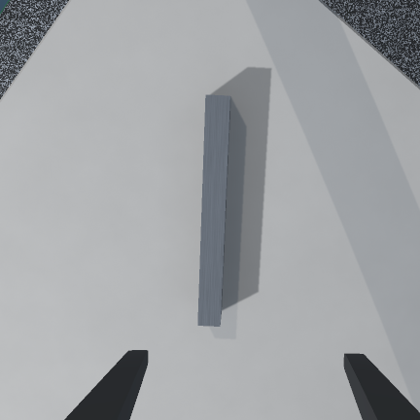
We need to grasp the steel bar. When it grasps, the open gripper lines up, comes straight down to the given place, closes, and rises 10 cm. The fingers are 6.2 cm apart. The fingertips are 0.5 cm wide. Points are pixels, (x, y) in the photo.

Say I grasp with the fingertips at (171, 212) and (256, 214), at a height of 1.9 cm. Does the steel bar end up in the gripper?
Yes.
